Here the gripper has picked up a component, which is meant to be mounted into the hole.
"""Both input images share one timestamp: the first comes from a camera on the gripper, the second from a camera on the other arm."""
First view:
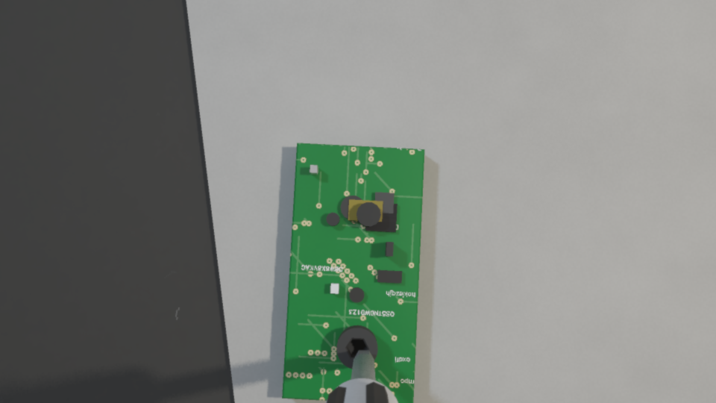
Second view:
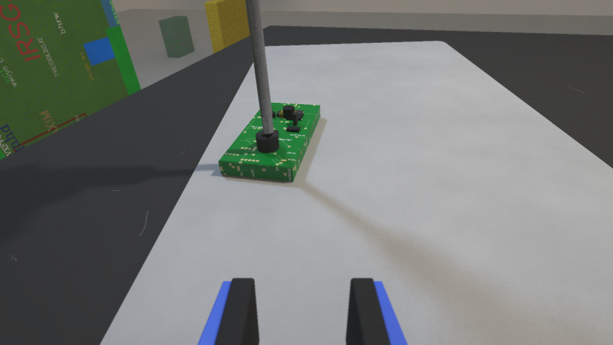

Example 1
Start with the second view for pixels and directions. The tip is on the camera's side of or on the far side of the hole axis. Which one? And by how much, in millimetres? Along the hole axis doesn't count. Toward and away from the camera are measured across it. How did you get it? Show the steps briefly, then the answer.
Tip at (268, 132), hole at (266, 134)
Gap along the axis ≈ 2.9 mm
Pushed straight in, it lands at (269, 136)
Its miss has a component of 2.8 px towards the camera
Scale that way ≈ 0.85 px/mm
Offset = 2.8 / 0.85 = 3.3 mm
Answer: camera's side, 3.3 mm
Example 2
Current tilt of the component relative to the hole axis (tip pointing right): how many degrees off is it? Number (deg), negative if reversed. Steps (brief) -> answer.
Tip at (268, 132)
50 mm back along its center line: (256, 34)
If it were straight, that would be at (257, 34)
The difference has a component of 1.3 px left
At about 2.2 px/mm, that's 1.3 / 2.2 = 0.6 mm
Its back end leans asin(0.6 / 50) = 1° that way, so its tip points right
Answer: 1
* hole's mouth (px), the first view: (357, 348)
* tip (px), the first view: (363, 359)
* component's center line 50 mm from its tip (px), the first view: (362, 390)
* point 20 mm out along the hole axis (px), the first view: (357, 358)
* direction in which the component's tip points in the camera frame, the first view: [0.01, 0.08, 1.00]
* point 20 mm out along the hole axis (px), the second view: (263, 100)
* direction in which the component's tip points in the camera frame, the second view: [0.05, 0.82, 0.57]
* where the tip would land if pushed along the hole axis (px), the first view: (363, 357)
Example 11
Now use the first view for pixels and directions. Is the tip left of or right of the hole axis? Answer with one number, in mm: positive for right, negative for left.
2.0
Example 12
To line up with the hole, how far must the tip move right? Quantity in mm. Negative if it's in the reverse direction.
-2.0
